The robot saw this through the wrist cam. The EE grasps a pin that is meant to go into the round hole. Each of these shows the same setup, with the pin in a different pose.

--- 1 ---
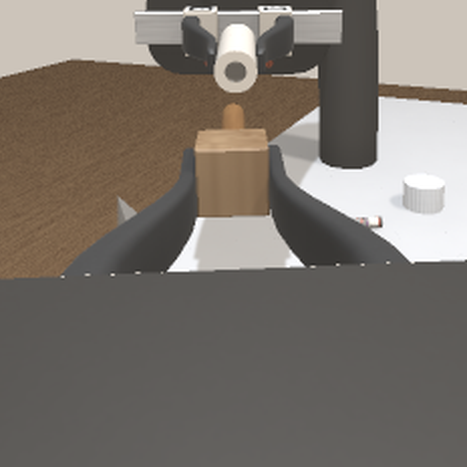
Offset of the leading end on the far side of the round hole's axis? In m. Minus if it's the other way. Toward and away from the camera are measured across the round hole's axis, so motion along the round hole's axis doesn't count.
+0.004
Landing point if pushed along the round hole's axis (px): (235, 82)
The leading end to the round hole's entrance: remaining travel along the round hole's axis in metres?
Hard to tell from nearly end-on: probably 0.033 to 0.057 m. A side view would settle it.

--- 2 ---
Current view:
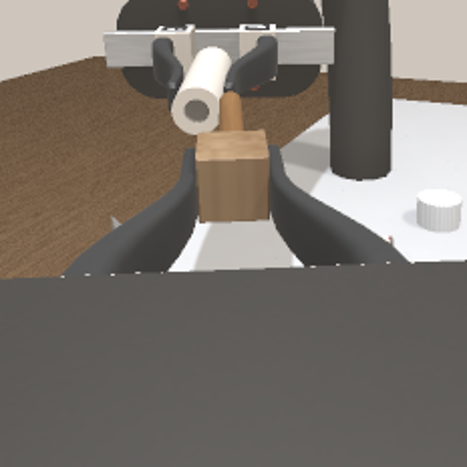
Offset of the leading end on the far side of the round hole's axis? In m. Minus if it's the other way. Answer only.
-0.008
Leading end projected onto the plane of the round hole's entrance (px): (230, 98)
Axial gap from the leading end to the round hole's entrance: 0.004 m

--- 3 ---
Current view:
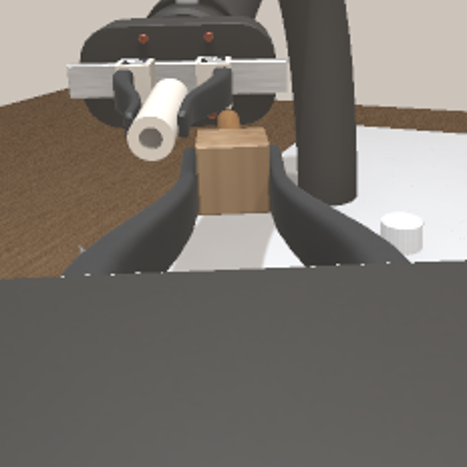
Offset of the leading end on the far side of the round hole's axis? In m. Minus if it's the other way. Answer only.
-0.019
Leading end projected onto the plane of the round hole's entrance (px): (229, 108)
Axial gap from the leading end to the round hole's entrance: 0.014 m

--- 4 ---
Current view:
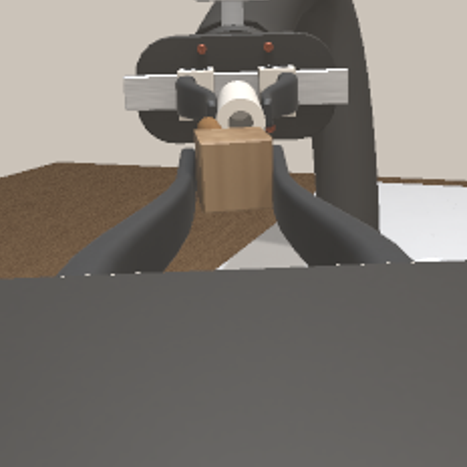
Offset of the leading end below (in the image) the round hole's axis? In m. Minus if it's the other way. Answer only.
0.000
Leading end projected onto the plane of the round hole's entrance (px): (209, 124)
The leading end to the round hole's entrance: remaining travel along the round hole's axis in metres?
Hard to tell from nearly end-on: probably 0.002 to 0.023 m. A side view would settle it.

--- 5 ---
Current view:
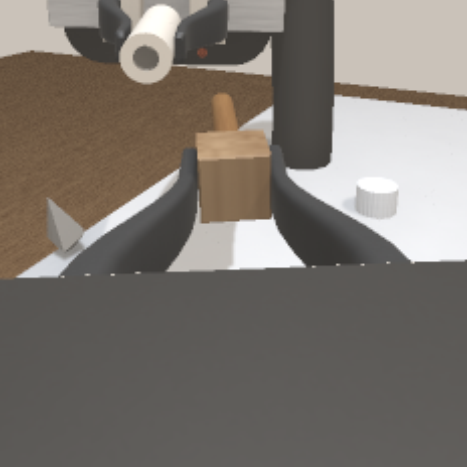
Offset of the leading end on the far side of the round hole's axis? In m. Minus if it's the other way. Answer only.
+0.009
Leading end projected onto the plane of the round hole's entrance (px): (221, 99)
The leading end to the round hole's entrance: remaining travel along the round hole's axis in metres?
Hard to tell at this size: probably 0.001 to 0.021 m. A closer look would help.

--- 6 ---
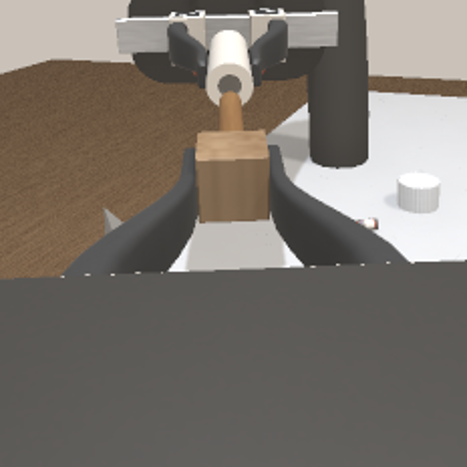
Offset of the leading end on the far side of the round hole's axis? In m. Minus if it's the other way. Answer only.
0.000
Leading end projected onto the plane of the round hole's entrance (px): (229, 86)
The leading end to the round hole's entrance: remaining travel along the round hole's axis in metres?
Hard to tell at this size: probably 0.014 to 0.035 m. A closer look would help.
